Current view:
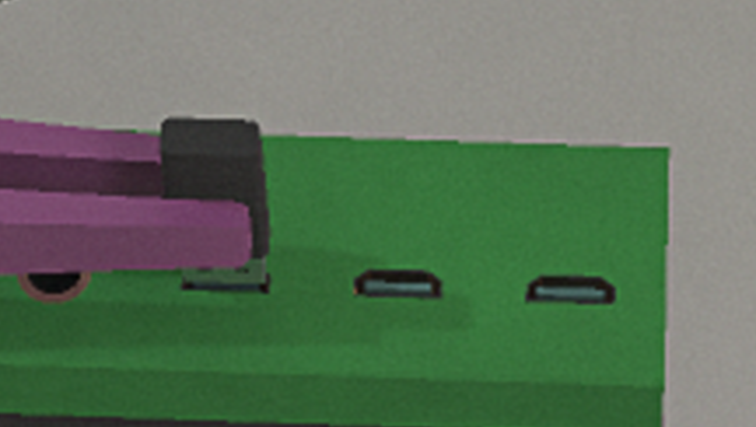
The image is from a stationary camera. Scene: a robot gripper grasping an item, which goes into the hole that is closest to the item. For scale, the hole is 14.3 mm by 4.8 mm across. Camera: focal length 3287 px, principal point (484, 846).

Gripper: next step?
It's lined up and straight, so push it straight in.
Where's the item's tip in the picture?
(225, 272)
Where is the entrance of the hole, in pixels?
(226, 277)
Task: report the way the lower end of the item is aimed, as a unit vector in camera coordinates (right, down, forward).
[0.00, 0.42, 0.91]
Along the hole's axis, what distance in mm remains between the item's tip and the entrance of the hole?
1.4 mm
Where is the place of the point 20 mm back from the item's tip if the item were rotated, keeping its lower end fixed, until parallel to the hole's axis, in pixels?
(216, 201)
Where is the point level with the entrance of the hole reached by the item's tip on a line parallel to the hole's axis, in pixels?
(226, 277)
